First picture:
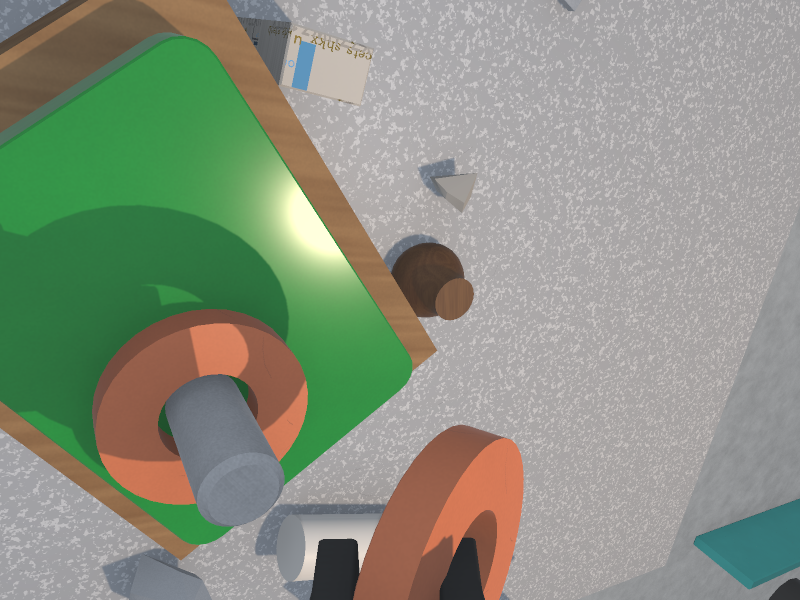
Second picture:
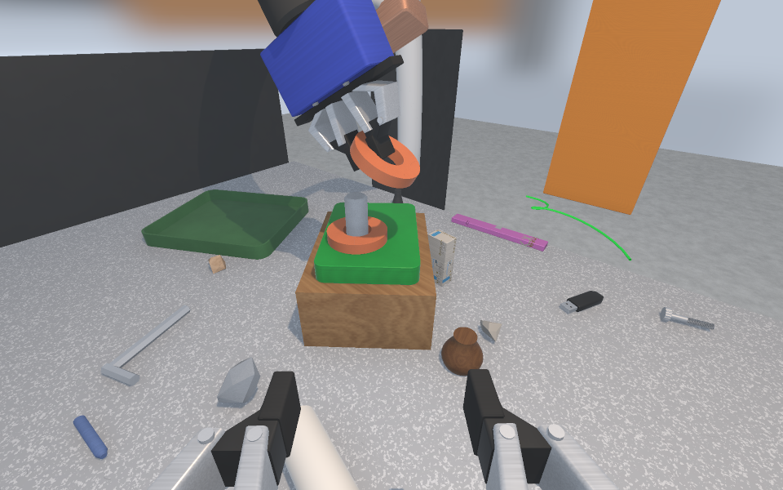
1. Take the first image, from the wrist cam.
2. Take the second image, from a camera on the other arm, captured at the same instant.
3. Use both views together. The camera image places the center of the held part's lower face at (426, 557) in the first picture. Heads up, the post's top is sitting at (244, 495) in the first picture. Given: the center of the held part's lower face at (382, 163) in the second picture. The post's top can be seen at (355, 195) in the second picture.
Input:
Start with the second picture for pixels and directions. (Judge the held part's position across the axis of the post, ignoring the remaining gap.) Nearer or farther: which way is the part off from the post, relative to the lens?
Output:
Nearer
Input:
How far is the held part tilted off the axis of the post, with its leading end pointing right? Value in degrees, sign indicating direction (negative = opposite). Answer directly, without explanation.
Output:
-26
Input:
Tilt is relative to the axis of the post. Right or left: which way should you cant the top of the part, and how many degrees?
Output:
Left, 26 degrees
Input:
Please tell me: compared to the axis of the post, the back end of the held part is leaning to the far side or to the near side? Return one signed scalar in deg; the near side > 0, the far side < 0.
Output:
16
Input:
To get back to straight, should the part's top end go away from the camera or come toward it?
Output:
Away
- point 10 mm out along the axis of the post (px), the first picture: (256, 522)
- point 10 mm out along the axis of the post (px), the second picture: (355, 185)
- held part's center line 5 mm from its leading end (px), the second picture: (385, 158)
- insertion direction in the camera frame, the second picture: [0.00, 0.86, 0.52]
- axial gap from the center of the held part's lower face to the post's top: 35.5 mm
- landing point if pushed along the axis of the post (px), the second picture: (382, 203)
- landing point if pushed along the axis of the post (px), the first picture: (357, 460)
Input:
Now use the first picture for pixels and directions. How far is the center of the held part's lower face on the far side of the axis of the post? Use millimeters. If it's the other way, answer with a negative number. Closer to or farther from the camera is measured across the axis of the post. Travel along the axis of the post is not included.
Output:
10.8
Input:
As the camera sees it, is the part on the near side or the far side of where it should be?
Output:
the far side
